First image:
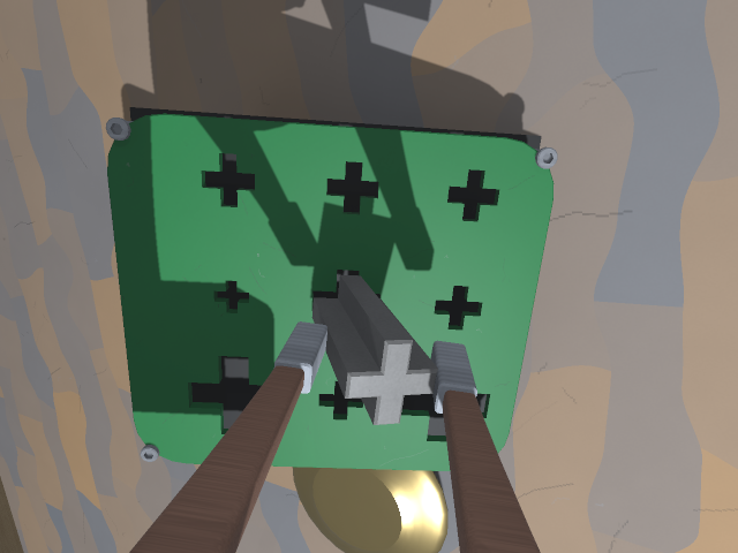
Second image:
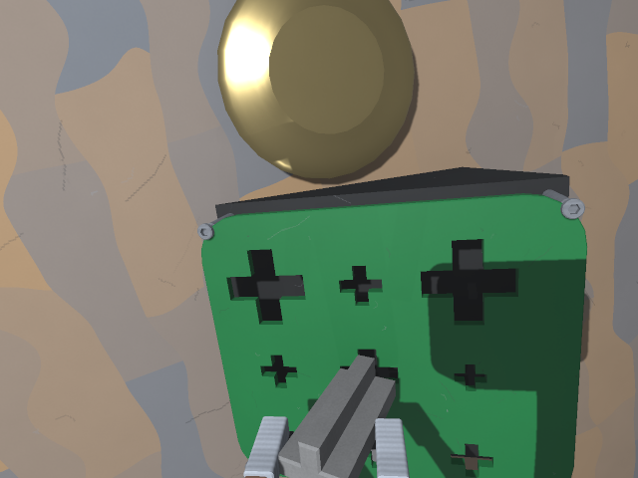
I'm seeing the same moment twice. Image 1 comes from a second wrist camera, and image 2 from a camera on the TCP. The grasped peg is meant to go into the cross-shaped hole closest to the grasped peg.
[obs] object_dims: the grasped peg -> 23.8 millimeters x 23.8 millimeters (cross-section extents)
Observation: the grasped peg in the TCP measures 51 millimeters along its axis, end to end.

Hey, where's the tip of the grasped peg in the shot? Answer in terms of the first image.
(346, 307)
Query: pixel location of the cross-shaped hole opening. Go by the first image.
(346, 302)
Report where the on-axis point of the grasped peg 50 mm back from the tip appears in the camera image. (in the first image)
(392, 382)
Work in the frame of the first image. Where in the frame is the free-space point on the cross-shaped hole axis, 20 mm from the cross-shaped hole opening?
(345, 325)
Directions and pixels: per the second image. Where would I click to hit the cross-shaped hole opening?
(368, 374)
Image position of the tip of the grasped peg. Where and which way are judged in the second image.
(367, 380)
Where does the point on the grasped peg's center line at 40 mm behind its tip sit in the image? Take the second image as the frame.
(326, 451)
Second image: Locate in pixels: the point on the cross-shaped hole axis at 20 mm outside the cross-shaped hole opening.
(363, 406)
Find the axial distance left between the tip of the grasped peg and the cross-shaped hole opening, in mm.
4.2 mm
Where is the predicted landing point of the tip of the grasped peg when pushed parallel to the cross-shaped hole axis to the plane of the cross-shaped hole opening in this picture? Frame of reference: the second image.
(368, 374)
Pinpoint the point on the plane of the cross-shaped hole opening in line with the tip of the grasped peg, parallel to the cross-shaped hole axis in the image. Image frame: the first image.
(346, 302)
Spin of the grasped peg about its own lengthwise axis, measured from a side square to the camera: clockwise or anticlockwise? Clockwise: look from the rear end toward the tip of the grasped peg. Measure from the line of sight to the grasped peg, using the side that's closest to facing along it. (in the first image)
clockwise
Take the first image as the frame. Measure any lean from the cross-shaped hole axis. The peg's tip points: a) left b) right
a
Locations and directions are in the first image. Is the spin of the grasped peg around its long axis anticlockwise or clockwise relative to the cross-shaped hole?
clockwise
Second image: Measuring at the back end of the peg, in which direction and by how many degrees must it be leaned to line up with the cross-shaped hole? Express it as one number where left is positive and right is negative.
-14°
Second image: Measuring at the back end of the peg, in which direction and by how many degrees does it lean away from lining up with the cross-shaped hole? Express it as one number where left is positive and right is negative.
+14°
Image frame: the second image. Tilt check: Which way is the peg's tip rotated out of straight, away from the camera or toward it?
The tip is rotated 3° toward the camera.
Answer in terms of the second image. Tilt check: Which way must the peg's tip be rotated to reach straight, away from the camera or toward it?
The tip must be rotated 3° away from the camera.
